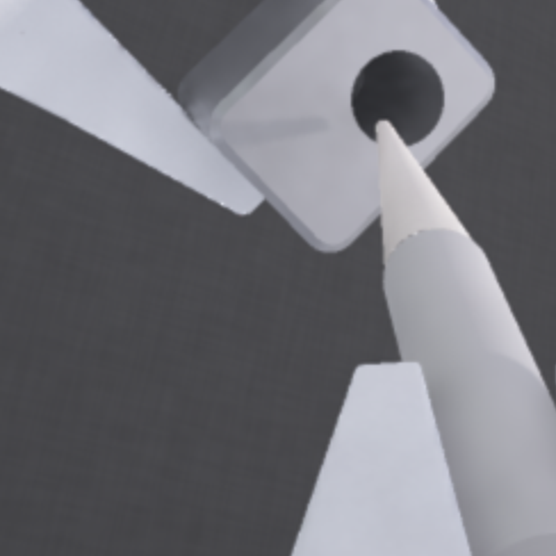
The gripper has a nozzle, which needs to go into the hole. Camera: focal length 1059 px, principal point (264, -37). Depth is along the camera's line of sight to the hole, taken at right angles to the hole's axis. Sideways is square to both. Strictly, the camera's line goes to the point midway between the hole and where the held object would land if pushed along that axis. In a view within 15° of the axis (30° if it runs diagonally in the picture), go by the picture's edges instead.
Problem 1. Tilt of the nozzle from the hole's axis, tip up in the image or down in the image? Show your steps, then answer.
Tip at (383, 127)
50 mm back along its center line: (443, 297)
If it were straight, that would be at (526, 195)
The difference has a component of 127.1 px down in the image
At about 9.92 px/mm, that's 127.1 / 9.92 = 12.8 mm
Its tail end leans asin(12.8 / 50) = 15° that way, so its tip points up in the image
=> up
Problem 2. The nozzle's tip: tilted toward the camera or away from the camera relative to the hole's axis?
away
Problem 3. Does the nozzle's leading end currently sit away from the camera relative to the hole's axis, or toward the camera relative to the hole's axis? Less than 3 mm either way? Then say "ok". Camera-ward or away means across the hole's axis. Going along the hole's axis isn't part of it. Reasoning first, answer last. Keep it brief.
Tip at (383, 127), hole at (398, 99)
Gap along the axis ≈ 4.4 mm
Pushed straight in, it lands at (375, 123)
Its miss has a component of 12.3 px toward the camera
Scale that way ≈ 6.3 px/mm
Offset = 12.3 / 6.3 = 2.0 mm
=> ok
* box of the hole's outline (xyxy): [351, 50, 444, 147]
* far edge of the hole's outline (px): (440, 117)
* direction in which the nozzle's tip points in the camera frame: [-0.01, -0.19, 0.98]
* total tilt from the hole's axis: 15 degrees
